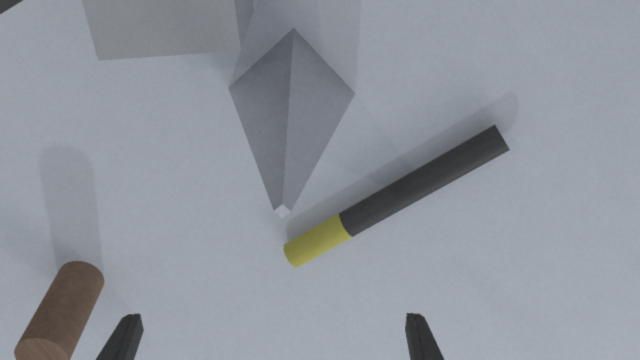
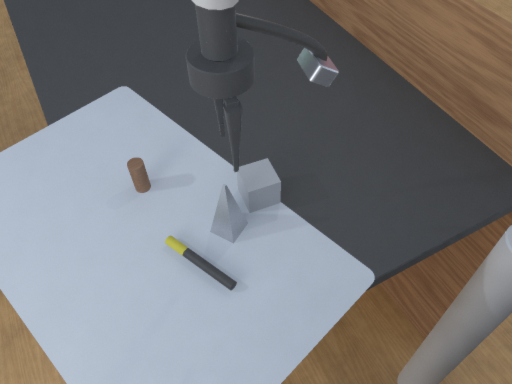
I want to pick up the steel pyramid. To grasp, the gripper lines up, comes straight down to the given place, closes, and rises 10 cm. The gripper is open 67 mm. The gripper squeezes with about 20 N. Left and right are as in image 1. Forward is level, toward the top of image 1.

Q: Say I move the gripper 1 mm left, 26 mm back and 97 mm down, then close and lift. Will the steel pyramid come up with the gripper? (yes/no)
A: no
